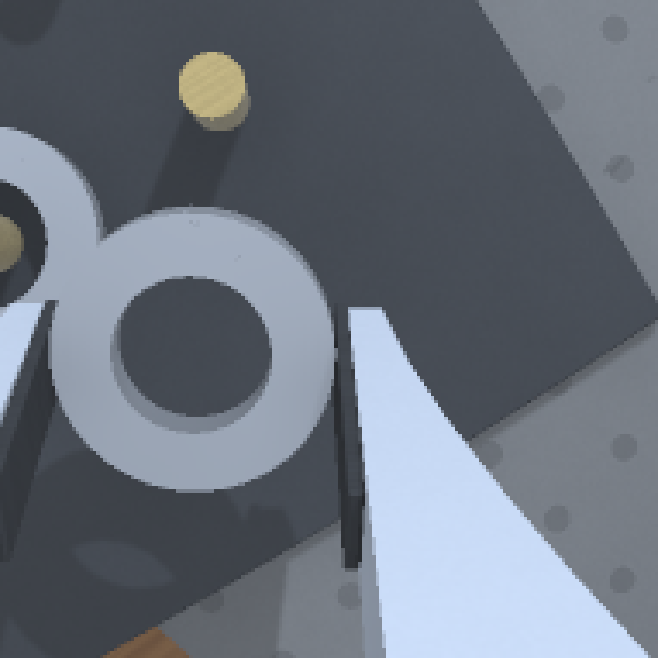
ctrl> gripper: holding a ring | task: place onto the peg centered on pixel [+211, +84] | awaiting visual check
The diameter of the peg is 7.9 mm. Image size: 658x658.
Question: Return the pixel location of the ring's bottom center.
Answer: [195, 342]
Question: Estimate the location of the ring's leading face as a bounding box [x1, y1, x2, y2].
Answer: [60, 206, 332, 471]
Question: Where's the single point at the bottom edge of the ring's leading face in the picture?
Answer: [198, 472]
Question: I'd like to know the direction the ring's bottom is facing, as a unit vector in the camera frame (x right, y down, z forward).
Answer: [-0.01, -0.16, 0.99]
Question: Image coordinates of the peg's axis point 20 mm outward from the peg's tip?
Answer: [199, 59]
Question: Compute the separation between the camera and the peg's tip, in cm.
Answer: 14.1 cm
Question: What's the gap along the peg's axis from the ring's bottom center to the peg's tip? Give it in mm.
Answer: Can't tell exactly when looking along the axis: probably 0 to 9 mm. A side view would help.
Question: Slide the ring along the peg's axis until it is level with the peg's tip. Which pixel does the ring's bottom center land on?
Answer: [200, 337]
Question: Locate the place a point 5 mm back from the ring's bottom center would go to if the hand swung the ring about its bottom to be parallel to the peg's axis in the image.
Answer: [192, 346]
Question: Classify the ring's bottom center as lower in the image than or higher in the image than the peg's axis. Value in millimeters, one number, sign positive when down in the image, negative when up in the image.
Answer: 29.9
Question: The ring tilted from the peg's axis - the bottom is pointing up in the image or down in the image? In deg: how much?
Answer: Up, 8.7°
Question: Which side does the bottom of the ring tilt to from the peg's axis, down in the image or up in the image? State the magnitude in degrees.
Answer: Up, 8.7°
